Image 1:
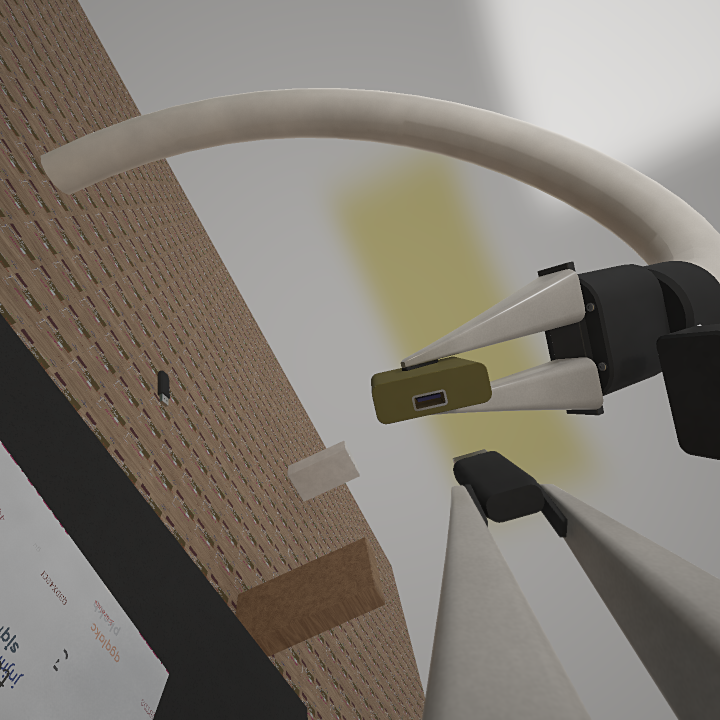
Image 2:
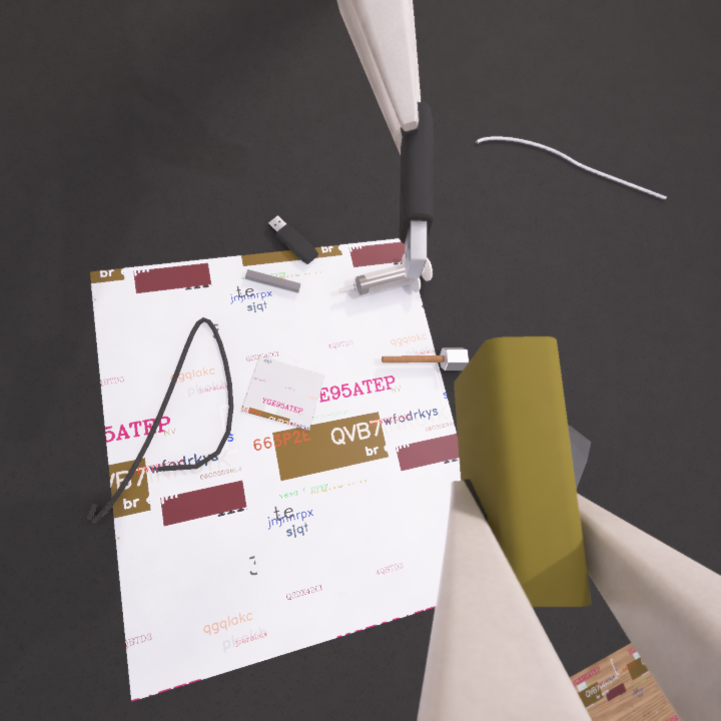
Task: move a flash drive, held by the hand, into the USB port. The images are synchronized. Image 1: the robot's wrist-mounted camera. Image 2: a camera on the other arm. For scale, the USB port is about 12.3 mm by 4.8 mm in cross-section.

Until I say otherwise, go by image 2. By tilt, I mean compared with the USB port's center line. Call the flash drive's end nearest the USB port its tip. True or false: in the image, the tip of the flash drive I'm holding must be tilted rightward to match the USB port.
True
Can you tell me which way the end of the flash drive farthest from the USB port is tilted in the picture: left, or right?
Right
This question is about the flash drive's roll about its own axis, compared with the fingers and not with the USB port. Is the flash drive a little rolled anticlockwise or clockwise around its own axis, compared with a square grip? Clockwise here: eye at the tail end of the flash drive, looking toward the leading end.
anticlockwise
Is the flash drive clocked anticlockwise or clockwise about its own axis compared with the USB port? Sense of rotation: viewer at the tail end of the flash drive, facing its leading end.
anticlockwise
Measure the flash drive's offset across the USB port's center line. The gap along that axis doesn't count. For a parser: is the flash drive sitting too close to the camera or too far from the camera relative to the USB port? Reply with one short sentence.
It is too close to the camera.
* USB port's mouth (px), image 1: [429, 400]
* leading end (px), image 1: [470, 459]
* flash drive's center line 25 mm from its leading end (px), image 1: [488, 477]
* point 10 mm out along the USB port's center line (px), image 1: [433, 403]
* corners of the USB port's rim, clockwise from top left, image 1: [413, 397], [443, 391], [445, 402], [416, 409]
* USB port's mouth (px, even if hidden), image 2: [486, 365]
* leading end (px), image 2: [415, 269]
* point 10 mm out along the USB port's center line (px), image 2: [483, 331]
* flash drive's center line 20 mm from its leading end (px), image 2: [415, 207]
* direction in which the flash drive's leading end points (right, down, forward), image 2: [-0.04, 0.96, -0.26]
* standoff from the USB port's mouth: 26.7 mm
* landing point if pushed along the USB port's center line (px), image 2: [419, 360]
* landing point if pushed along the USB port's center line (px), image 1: [456, 442]
